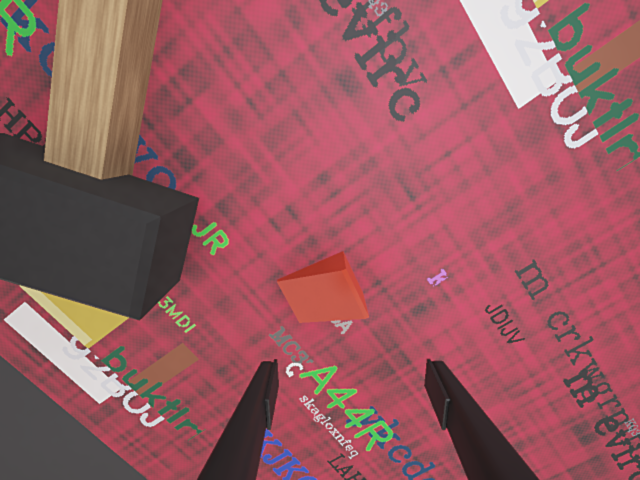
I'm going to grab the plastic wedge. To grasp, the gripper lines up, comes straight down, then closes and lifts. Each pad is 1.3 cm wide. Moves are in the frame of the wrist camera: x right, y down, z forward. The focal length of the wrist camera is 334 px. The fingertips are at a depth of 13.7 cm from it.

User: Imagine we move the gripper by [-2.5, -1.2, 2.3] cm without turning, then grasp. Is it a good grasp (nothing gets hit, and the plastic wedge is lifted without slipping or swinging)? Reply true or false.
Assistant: false
